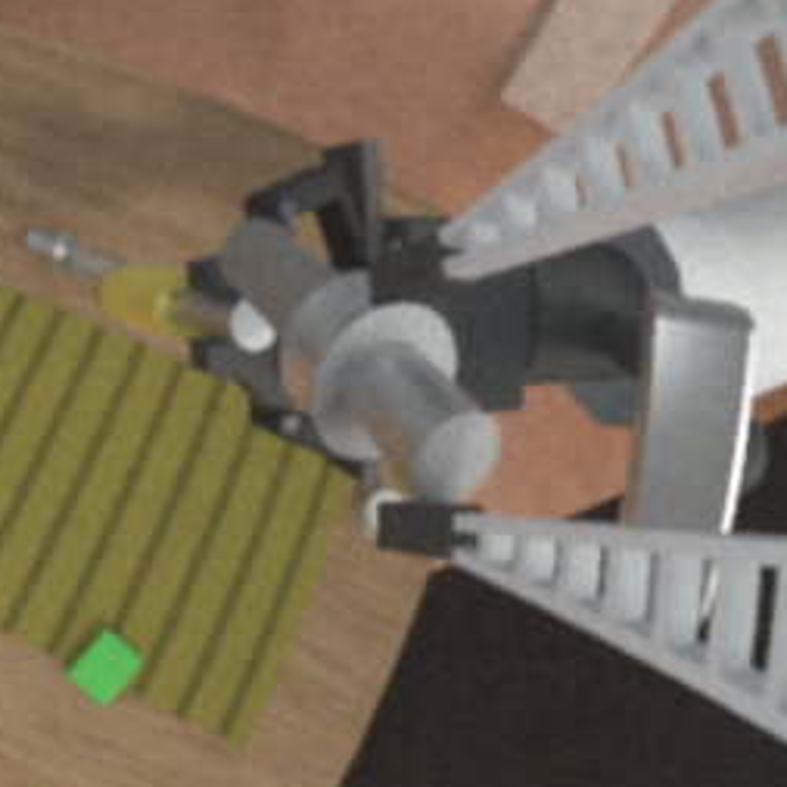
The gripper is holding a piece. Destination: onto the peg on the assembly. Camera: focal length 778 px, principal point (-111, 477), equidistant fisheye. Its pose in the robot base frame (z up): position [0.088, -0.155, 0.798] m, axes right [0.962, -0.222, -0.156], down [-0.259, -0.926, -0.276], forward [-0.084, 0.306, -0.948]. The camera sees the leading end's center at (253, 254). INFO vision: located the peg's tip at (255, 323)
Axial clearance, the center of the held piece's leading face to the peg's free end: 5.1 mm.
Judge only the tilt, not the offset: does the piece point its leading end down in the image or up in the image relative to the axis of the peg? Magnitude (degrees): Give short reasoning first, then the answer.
Leading end at (253, 254)
50 mm back along its center line: (366, 363)
If it were straight, that would be at (385, 264)
The difference has a component of 101.4 px down in the image
At about 6.21 px/mm, that's 101.4 / 6.21 = 16.3 mm
Its rear end leans asin(16.3 / 50) = 19° that way, so its leading end points up in the image
Answer: Up, 19 degrees

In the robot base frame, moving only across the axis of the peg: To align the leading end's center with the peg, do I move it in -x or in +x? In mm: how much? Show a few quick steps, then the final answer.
Move down in the image ≈ 15.1 mm, along [-0.33, -0.78, -0.53]
Move away from the camera ≈ 4.8 mm, along [0.94, -0.27, -0.18]
x: 15.1 × -0.33 + 4.8 × 0.94 = -0.5 mm
Answer: -x, 0.5 mm

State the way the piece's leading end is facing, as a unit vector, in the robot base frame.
[0.10, 0.79, -0.61]

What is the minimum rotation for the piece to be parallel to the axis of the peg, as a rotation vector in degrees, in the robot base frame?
[-18, 5, 3]

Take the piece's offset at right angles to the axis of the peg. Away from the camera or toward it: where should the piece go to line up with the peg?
Away from it

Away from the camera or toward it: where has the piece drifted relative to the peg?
Toward it
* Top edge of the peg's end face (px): (258, 297)
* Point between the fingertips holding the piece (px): (392, 404)
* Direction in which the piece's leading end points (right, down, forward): [0.01, -0.58, 0.81]
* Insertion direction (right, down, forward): [0.01, -0.29, 0.96]
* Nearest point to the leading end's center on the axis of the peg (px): (264, 326)
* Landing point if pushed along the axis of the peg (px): (243, 254)
